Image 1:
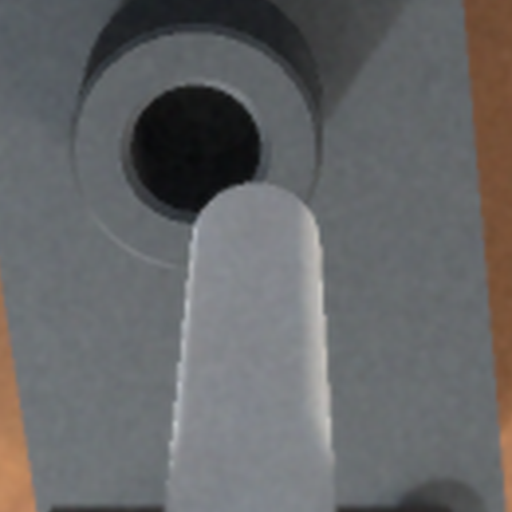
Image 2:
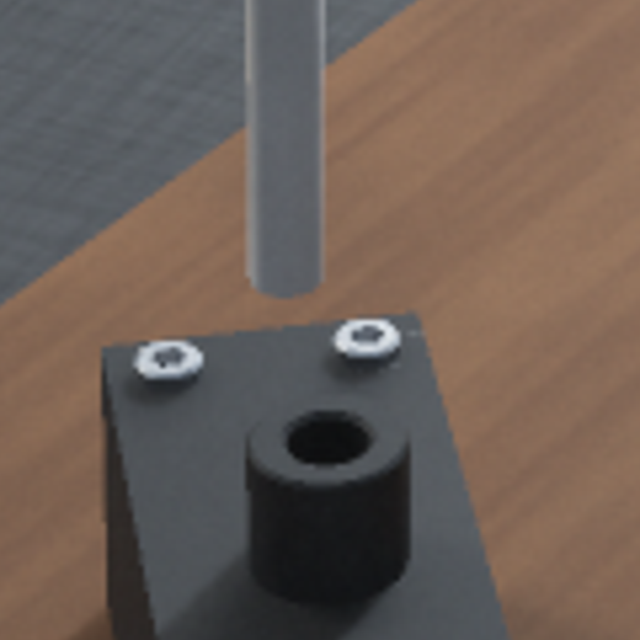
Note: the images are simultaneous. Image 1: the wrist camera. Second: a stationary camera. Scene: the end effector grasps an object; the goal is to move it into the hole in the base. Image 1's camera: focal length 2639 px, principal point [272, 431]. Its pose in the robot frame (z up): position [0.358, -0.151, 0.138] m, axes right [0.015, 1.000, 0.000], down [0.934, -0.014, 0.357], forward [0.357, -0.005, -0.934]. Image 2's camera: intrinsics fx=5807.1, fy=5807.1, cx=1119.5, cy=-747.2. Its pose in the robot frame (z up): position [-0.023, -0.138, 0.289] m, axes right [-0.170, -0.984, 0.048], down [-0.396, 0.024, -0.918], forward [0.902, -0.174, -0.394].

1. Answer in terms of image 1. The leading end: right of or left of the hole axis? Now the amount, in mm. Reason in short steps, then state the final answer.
Leading end at [255, 244], hole at [195, 151]
Gap along the axis ≈ 16.0 mm
Pushed straight in, it lands at [257, 158]
Its miss has a component of 61.9 px right
Scale that way ≈ 18.56 px/mm
Offset = 61.9 / 18.56 = 3.3 mm
=> Right, 3.3 mm
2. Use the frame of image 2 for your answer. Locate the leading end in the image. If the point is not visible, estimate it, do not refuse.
[286, 277]
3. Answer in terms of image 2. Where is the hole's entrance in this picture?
[327, 437]
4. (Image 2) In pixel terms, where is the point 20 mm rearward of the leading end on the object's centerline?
[284, 71]
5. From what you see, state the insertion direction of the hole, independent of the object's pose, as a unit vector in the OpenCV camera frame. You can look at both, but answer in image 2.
[-0.05, 0.92, 0.39]
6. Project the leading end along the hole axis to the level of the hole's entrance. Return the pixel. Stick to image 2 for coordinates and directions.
[288, 437]
